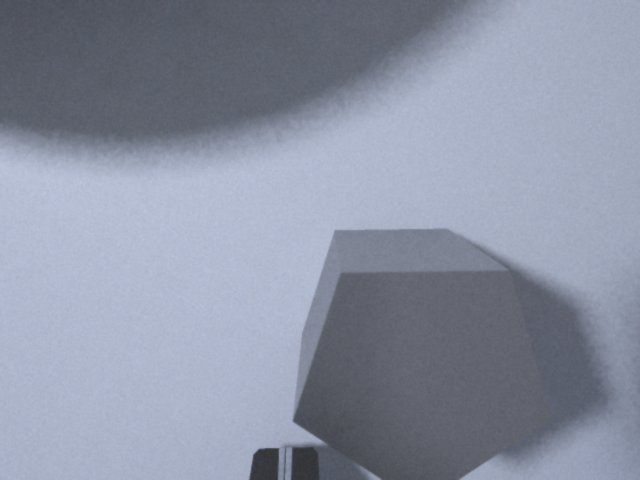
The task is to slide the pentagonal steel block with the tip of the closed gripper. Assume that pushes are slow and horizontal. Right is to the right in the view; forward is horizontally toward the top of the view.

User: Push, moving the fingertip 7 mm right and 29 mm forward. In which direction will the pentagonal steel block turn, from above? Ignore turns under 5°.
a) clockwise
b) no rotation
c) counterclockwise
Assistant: a
